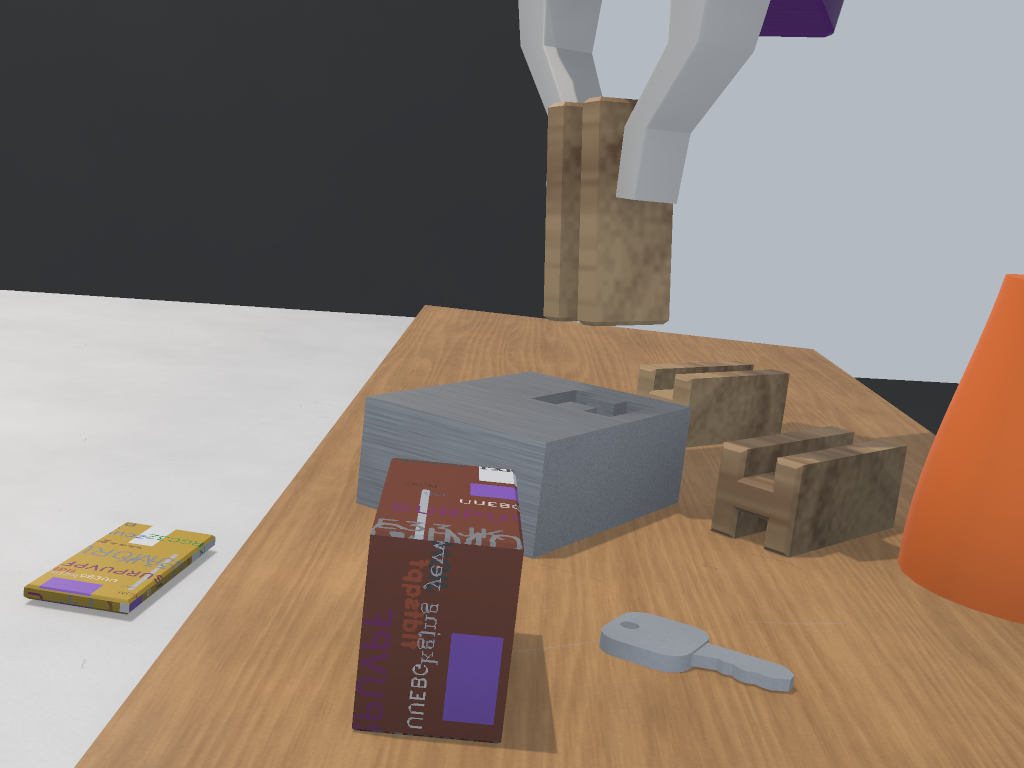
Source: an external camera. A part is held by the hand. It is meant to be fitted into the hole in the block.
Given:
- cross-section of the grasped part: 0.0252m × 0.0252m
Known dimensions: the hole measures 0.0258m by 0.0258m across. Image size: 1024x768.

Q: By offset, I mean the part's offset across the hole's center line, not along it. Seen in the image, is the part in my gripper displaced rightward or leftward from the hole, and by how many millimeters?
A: Rightward, 0.8 mm
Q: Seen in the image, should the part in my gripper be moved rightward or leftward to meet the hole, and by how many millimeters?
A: Leftward, 0.8 mm
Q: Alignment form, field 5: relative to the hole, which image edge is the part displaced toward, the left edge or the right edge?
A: Right edge
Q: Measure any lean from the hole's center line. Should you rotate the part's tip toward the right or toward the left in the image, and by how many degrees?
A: Toward the left, 6°
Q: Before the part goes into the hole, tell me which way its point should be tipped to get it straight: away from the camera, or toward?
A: Away
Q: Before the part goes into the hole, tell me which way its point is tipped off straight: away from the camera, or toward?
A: Toward
